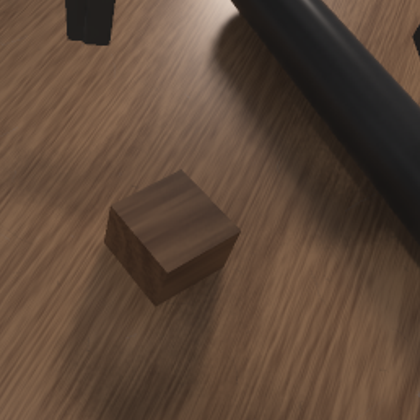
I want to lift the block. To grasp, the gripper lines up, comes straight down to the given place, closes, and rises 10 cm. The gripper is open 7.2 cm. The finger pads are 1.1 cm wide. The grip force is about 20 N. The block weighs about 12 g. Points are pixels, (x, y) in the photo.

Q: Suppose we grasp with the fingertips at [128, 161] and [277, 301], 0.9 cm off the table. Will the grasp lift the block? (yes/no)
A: yes
